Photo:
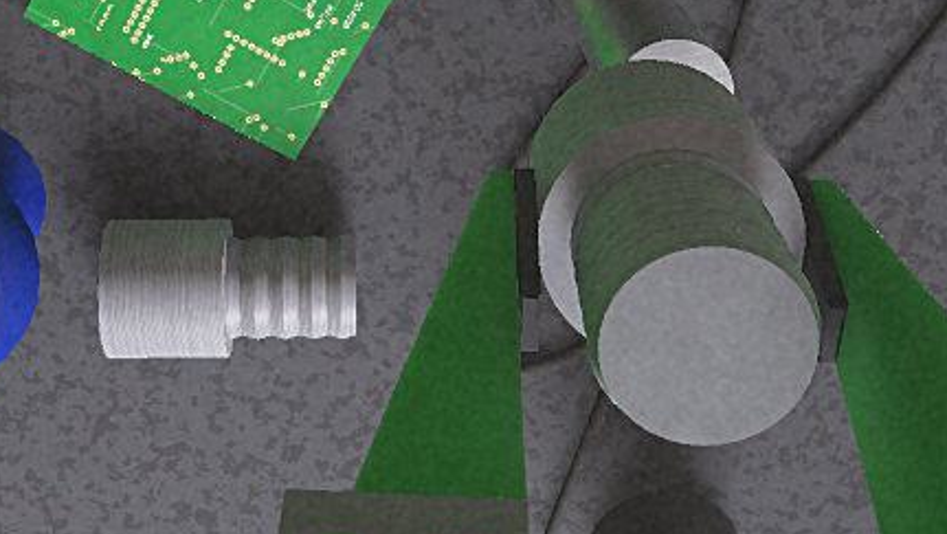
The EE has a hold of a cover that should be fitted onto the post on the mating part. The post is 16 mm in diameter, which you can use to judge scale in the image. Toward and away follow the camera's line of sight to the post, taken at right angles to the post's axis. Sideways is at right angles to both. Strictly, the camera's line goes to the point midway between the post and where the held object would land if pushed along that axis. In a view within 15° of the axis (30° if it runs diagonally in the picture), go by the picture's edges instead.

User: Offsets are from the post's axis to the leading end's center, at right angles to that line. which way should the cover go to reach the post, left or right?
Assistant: right
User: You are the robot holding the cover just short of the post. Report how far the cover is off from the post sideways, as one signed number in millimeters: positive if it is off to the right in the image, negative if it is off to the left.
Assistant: -7.2 mm
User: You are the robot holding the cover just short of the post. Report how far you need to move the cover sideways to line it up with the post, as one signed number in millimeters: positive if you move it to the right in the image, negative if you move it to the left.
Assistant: +7.2 mm
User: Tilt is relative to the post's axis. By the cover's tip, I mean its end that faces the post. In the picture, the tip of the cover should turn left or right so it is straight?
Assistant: left
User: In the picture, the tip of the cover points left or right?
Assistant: right
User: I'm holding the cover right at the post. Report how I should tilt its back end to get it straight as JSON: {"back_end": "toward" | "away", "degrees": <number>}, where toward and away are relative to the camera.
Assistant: {"back_end": "away", "degrees": 5}
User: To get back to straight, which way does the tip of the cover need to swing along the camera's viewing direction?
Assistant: Toward the camera
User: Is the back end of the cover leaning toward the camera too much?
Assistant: Yes
